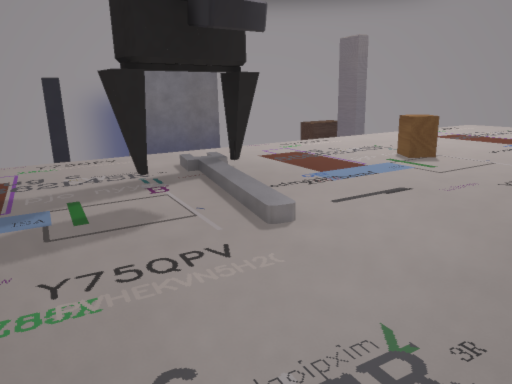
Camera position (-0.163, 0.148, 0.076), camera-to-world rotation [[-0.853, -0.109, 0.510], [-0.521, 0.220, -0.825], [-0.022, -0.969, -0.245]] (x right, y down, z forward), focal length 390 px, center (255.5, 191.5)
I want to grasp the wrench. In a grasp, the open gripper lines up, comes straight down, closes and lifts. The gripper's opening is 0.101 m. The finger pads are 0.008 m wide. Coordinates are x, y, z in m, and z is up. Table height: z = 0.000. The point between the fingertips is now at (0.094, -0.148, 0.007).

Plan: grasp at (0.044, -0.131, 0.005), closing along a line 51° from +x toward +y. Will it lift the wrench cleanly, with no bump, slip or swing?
Yes.
